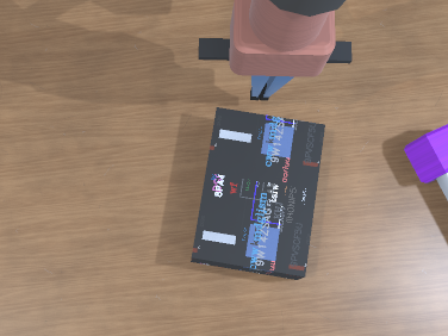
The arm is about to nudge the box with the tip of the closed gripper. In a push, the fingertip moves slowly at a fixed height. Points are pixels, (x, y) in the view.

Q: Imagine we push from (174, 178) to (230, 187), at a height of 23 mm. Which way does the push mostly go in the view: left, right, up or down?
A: right

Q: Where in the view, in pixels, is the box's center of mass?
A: (257, 194)

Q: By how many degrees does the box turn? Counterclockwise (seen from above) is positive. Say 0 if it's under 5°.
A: 0
